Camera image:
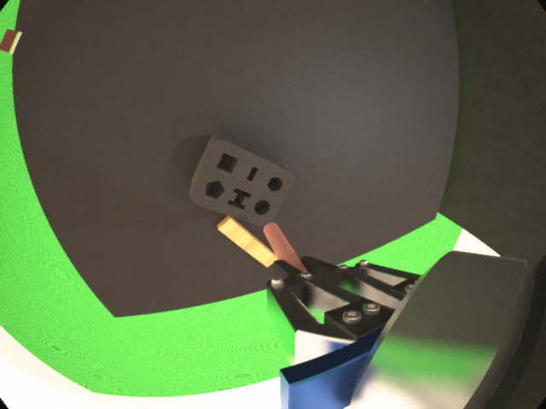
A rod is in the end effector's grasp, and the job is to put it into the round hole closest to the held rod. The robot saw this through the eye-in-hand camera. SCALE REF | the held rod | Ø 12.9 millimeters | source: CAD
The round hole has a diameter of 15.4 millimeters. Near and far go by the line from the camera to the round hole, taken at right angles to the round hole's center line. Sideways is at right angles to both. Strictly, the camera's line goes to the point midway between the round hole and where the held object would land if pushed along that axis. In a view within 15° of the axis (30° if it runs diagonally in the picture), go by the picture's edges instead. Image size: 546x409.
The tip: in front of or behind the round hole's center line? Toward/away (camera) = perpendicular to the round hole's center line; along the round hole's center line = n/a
Behind
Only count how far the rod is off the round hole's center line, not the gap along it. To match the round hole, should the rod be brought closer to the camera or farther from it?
Closer
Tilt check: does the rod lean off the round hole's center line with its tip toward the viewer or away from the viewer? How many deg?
0°
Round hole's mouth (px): (262, 207)
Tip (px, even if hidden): (270, 228)
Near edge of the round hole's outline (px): (258, 201)
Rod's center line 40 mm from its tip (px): (287, 257)
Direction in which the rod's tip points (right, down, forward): [-0.32, -0.44, 0.84]
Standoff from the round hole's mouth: 24 mm
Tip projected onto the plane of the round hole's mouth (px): (262, 214)
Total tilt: 0°
